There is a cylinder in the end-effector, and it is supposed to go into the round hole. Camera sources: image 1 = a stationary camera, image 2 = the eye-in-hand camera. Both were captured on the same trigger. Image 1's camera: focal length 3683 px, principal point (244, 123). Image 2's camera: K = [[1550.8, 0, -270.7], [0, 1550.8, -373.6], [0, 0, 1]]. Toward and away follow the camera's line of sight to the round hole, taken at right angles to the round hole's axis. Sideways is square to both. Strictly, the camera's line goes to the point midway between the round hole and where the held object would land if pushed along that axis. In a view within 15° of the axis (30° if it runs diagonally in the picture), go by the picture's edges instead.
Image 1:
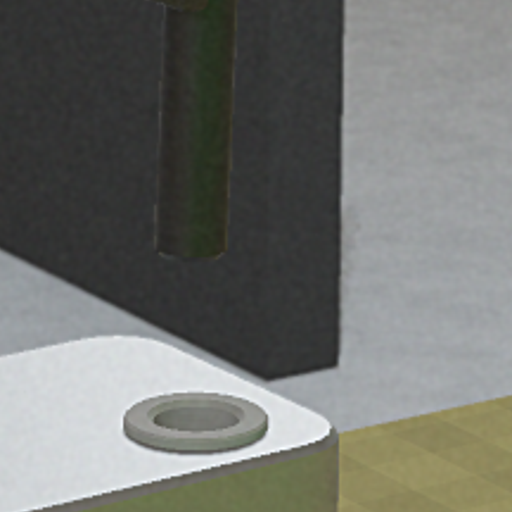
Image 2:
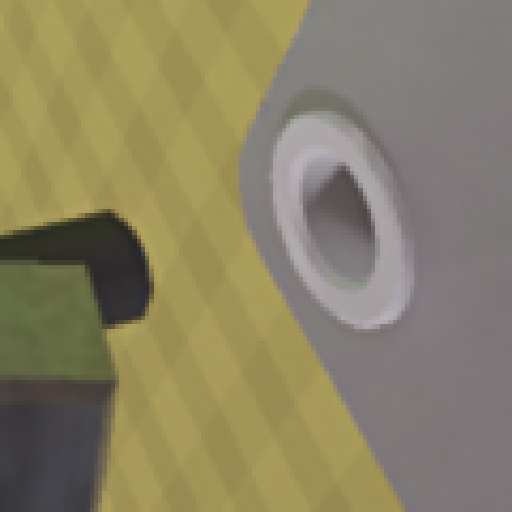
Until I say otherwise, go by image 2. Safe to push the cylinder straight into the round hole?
Not yet. Swing the cylinder's back end 3° up in the image and 2° closer to the camera, pivoting on its tip. Move the cylinder 0.8 mm farther from the camera. Then push it straight in.
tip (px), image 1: (190, 255)
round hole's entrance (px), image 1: (196, 415)
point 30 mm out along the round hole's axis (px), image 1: (196, 196)
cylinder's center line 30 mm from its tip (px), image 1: (199, 29)
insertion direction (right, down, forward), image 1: [-0.01, 0.97, 0.26]
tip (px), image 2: (130, 262)
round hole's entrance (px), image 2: (330, 218)
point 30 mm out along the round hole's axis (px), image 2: (44, 271)
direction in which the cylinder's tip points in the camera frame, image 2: [0.96, -0.12, 0.25]
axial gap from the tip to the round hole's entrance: 21.8 mm
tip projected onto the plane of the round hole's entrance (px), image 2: (337, 224)
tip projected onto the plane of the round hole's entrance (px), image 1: (189, 413)

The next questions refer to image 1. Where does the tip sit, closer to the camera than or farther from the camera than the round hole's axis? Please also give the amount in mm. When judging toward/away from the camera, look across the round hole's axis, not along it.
farther, 0.5 mm
